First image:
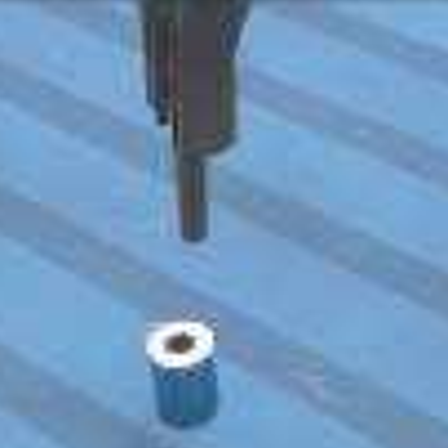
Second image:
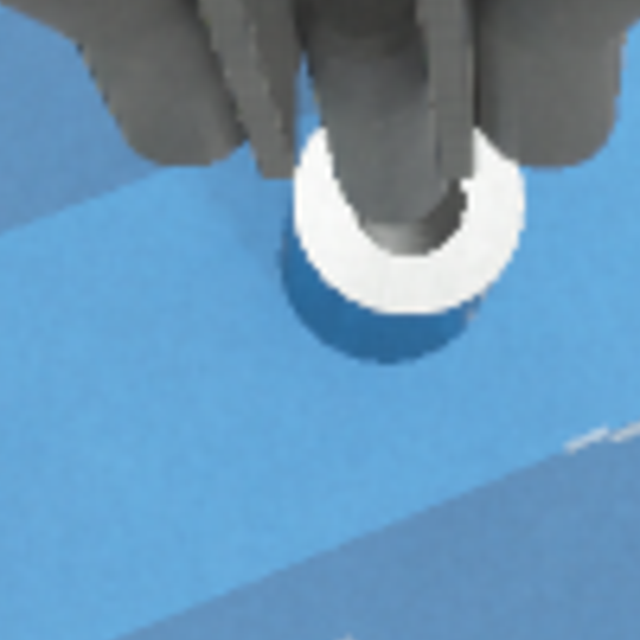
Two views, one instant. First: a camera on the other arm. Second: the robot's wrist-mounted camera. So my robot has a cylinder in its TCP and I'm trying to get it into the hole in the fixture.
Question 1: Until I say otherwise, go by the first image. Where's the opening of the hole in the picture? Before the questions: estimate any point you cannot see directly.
[180, 343]

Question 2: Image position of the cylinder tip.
[194, 236]

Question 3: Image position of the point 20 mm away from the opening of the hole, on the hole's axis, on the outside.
[169, 257]

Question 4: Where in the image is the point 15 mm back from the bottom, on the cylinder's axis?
[190, 170]

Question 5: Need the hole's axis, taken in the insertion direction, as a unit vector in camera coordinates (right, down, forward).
[0.01, 0.82, 0.58]

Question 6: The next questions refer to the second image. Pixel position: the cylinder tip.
[393, 171]

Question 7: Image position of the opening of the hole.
[409, 200]

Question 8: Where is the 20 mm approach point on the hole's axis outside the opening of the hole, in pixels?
[445, 110]

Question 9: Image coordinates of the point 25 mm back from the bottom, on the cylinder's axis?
[368, 27]

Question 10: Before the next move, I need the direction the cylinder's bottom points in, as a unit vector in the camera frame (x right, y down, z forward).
[0.00, 0.24, 0.97]

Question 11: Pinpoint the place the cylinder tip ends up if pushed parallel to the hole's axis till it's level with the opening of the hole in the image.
[355, 276]

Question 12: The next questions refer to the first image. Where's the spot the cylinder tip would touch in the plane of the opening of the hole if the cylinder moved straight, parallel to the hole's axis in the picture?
[206, 344]

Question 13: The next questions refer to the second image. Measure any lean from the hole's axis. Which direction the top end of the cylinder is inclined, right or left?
It is inclined to the left.

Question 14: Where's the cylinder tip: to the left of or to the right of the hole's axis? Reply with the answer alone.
left

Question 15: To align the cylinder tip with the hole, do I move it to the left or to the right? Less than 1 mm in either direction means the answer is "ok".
right

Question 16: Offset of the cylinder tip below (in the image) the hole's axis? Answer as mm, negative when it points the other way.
4

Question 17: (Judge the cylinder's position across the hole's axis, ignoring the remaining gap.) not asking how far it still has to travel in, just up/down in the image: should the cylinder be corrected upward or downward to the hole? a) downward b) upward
b

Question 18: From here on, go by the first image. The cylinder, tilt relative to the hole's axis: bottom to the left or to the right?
left

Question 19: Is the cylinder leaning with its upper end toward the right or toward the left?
Its upper end is leaning toward the right.
